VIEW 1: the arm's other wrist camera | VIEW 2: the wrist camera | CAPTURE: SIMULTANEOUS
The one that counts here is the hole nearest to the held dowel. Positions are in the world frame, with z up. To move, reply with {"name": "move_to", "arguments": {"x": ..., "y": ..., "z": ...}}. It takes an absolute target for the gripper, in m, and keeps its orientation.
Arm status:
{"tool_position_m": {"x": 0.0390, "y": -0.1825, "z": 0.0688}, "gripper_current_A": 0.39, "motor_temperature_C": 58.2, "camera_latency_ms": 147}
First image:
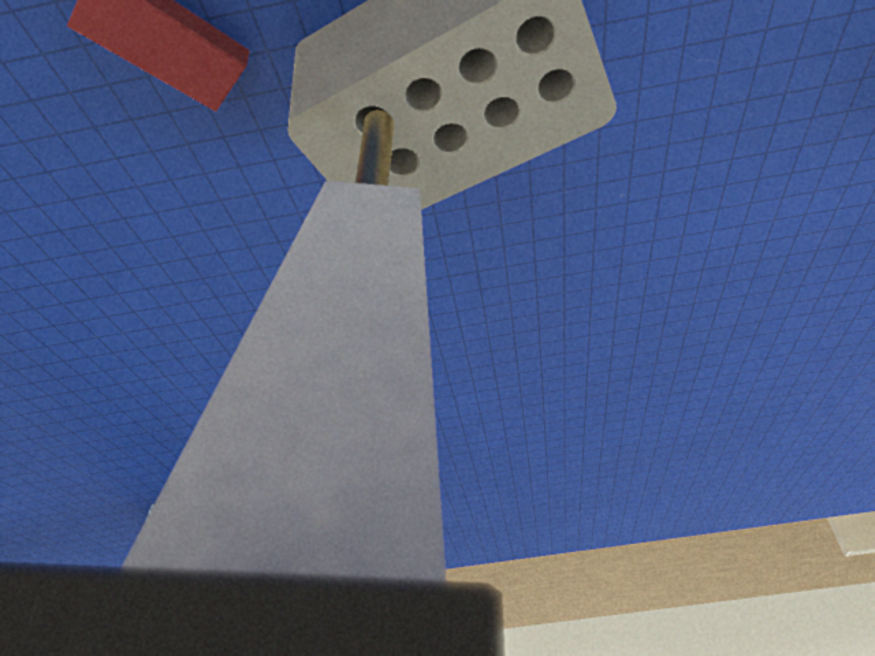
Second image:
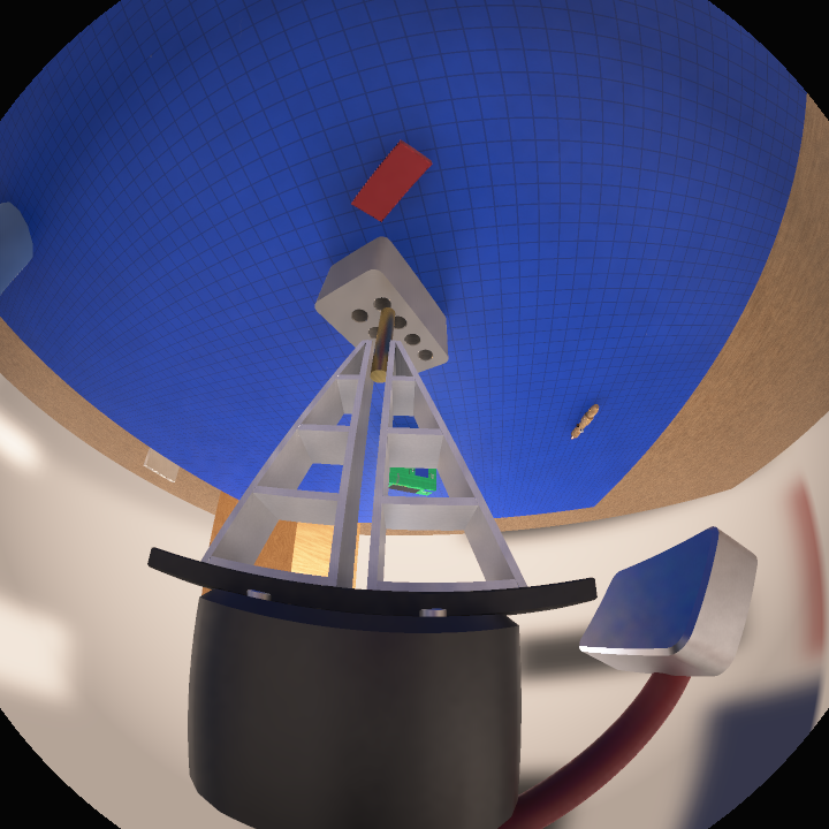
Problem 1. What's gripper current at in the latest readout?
0.39 A
